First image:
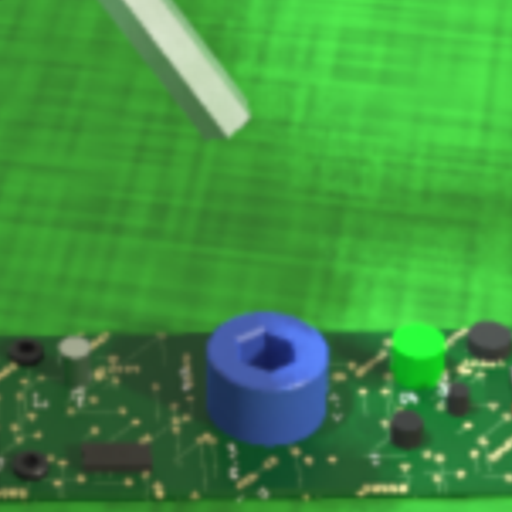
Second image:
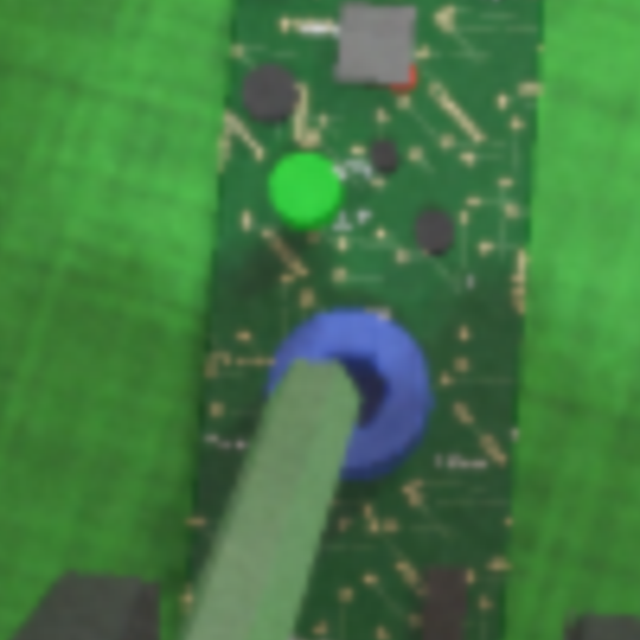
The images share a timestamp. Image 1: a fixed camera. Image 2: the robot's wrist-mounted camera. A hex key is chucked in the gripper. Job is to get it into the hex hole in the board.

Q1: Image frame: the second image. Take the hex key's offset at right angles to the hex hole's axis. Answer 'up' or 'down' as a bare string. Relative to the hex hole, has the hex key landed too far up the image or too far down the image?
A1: down
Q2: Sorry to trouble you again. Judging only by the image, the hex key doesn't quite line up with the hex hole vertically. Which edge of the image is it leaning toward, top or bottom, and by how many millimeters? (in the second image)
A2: Bottom, 7 mm
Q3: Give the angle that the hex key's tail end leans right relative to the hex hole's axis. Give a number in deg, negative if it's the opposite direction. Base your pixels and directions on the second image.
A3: -4.6
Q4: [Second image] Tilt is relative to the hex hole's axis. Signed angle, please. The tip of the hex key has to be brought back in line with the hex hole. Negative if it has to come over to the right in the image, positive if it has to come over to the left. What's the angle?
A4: 4.6°
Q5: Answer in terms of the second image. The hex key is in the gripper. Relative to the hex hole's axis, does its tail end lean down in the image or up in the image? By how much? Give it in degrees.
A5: down, 31.8°
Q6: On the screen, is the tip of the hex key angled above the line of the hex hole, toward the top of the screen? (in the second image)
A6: Yes
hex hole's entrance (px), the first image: [267, 349]
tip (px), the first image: [228, 123]
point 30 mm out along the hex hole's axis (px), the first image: [272, 190]
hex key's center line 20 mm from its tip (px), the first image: [153, 24]
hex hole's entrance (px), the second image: [347, 389]
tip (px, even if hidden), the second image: [316, 394]
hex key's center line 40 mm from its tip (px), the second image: [244, 604]
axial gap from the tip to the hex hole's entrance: 42 mm
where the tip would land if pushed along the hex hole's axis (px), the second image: [341, 448]
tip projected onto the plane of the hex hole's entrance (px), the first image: [223, 349]
